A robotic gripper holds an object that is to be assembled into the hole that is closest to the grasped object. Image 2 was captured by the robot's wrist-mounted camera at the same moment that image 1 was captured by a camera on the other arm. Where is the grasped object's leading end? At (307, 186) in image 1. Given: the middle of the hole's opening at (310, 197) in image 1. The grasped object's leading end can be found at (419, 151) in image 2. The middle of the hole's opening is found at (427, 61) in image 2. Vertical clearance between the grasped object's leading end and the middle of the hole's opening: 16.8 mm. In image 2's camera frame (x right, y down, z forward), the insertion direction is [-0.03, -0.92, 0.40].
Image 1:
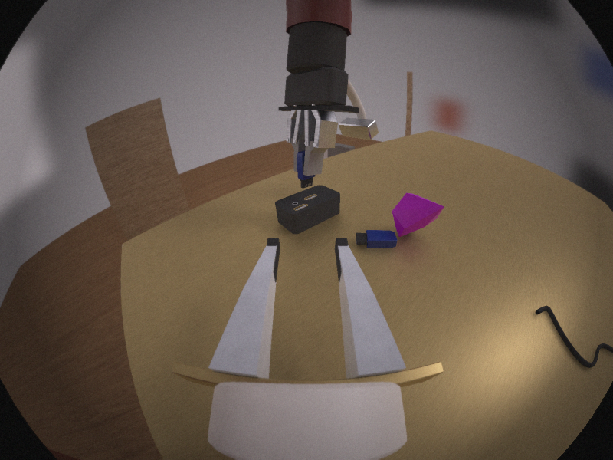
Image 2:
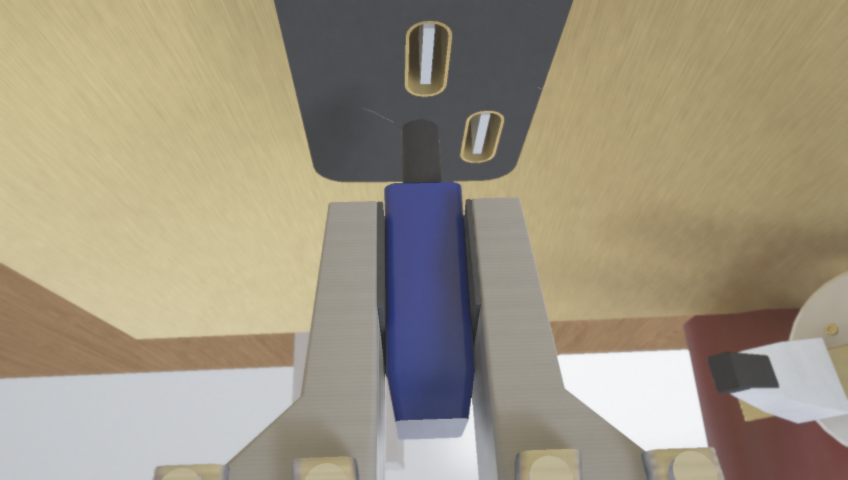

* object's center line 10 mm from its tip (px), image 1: (306, 178)
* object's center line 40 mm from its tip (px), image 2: (429, 383)
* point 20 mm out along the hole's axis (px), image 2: (431, 158)
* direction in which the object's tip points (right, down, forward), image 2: [-0.03, -0.90, 0.43]
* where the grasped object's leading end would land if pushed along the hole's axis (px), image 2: (416, 72)
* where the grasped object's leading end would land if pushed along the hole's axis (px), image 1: (308, 197)
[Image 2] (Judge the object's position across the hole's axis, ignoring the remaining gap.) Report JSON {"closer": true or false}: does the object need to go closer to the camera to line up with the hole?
{"closer": true}
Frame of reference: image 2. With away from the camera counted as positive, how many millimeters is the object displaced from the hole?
2.8 mm
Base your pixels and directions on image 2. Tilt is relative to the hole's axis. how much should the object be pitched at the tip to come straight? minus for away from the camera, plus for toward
+2°
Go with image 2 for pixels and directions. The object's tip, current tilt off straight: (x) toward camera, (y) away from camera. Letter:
y
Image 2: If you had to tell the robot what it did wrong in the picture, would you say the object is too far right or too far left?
I'd say it's too far left.
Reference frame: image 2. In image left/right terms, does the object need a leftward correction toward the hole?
No
